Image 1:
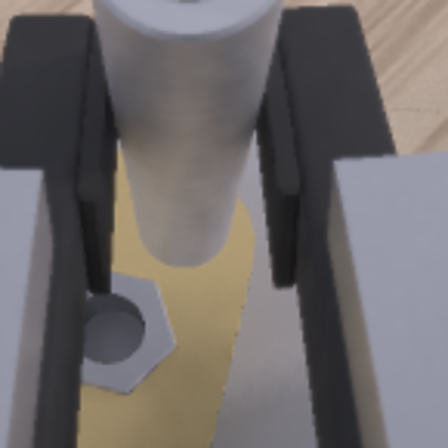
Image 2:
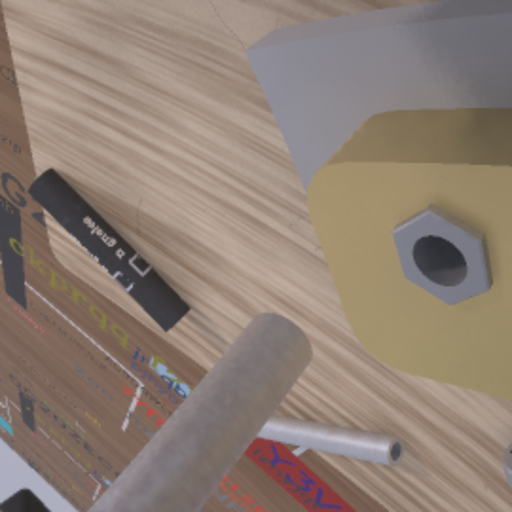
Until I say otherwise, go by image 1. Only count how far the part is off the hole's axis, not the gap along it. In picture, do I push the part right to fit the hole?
No
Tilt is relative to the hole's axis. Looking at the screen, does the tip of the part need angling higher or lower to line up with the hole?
Lower
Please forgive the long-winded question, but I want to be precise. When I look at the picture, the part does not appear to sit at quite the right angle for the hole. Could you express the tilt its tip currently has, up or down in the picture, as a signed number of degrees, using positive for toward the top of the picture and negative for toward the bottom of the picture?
+5°
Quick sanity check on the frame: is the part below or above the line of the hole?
Above
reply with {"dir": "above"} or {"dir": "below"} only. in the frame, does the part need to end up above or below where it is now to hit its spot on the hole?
{"dir": "below"}
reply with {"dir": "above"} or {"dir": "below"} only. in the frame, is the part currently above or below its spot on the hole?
{"dir": "above"}
